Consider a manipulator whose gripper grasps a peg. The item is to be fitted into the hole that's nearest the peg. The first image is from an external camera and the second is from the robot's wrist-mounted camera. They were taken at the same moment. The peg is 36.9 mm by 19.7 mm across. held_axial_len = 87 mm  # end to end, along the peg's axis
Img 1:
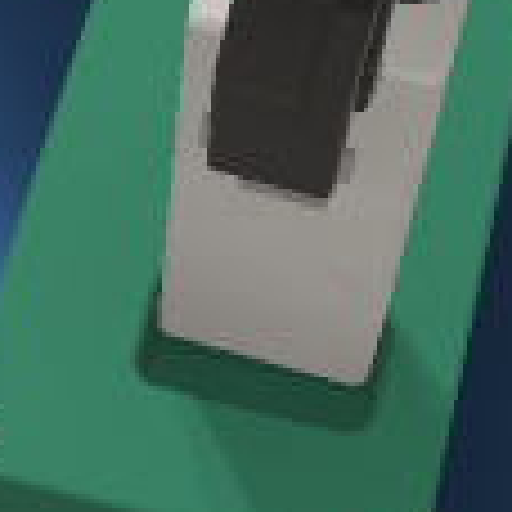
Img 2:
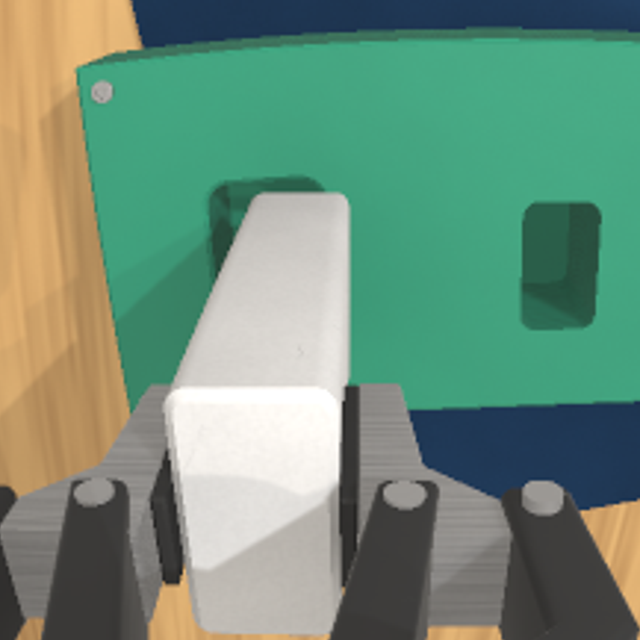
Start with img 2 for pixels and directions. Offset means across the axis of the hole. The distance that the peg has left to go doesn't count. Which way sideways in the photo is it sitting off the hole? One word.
right
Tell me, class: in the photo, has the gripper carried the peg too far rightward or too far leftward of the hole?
It has carried it too far rightward.
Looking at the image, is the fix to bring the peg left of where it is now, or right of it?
The fix is to bring it left.
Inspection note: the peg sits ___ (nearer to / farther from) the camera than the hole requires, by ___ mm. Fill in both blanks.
Nearer to, 1.6 mm
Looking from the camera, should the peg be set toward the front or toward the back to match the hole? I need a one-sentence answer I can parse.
It should be set toward the back.
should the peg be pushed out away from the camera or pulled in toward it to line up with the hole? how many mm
pushed out away from the camera, 1.6 mm
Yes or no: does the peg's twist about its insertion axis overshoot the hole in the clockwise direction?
Yes
